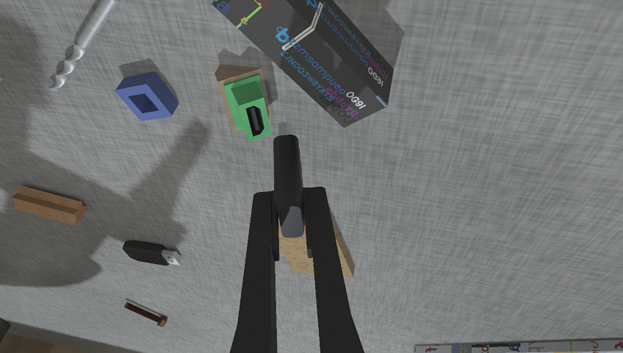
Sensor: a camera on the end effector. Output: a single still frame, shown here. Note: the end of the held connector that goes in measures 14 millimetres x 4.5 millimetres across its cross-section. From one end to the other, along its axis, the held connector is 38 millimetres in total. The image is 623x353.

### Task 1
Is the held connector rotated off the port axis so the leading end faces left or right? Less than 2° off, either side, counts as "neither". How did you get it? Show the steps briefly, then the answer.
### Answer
Leading end at [287, 136]
30 mm back along its center line: [290, 202]
If it were straight, that would be at [320, 198]
The difference has a component of 28.5 px left
At about 3.19 px/mm, that's 28.5 / 3.19 = 8.9 mm
Its tail end leans asin(8.9 / 30) = 17° that way, so its leading end points right
=> Right
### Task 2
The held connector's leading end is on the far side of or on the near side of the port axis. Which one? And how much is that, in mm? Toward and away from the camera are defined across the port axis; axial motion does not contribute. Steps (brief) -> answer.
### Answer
Leading end at [287, 136], port at [255, 120]
Gap along the axis ≈ 11.5 mm
Pushed straight in, it lands at [276, 116]
Its miss has a component of 5.0 px to the far side
Scale that way ≈ 1.96 px/mm
Offset = 5.0 / 1.96 = 2.6 mm
=> Far side, 2.6 mm
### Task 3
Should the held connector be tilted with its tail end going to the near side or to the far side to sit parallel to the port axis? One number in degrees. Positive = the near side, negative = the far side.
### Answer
-7
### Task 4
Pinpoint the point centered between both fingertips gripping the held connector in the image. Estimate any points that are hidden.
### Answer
[290, 193]
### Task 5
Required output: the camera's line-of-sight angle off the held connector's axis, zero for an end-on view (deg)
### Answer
43°
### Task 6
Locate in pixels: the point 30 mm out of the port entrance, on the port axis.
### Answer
[284, 179]
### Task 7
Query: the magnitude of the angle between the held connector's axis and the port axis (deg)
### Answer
19°
